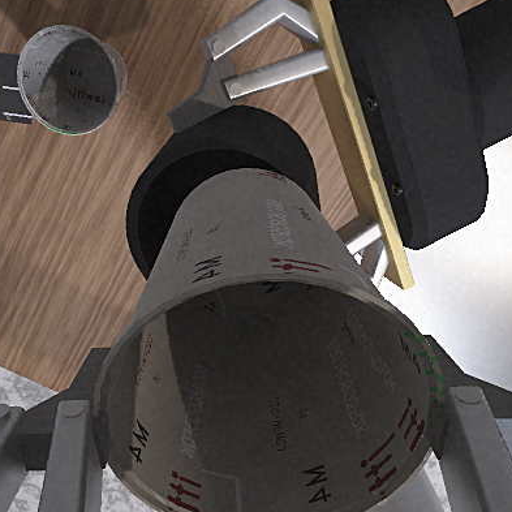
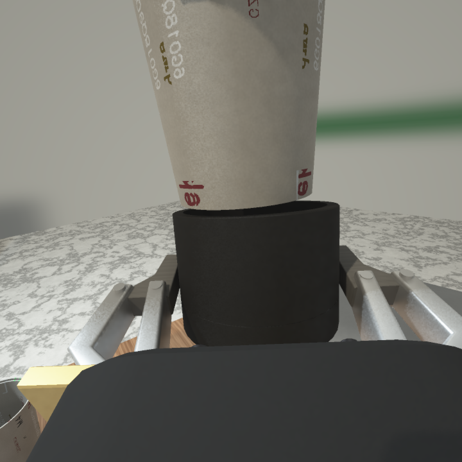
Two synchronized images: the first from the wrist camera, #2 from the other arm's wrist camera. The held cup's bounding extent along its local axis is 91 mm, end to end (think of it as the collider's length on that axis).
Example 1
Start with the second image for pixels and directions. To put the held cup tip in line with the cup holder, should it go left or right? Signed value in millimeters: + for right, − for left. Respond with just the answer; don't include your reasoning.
+3.3

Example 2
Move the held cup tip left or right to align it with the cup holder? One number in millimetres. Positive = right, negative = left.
+3.3

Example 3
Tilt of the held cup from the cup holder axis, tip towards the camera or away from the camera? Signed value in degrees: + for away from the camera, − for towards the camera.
+7

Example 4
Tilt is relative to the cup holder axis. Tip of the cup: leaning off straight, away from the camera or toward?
Away

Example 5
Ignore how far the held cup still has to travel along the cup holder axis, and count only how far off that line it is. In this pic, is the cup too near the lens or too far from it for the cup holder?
Too near

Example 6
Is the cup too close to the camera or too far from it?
Too close

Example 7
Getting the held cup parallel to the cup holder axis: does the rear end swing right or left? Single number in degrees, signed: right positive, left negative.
+2

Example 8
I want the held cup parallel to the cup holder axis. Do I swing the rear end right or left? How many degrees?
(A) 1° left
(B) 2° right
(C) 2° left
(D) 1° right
B
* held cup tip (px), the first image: (246, 243)
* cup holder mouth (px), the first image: (221, 236)
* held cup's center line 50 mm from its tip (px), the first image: (254, 318)
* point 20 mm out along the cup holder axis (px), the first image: (214, 260)
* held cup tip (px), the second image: (245, 195)
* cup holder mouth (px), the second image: (253, 207)
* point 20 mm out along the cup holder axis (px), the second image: (251, 161)
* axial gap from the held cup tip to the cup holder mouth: 5.6 mm
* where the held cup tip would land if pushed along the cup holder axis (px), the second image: (245, 209)
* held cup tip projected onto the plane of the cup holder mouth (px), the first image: (247, 236)

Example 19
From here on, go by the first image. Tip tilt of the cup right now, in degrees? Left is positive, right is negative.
+6°

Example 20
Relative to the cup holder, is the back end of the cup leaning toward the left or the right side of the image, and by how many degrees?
Toward the right side, 6 degrees
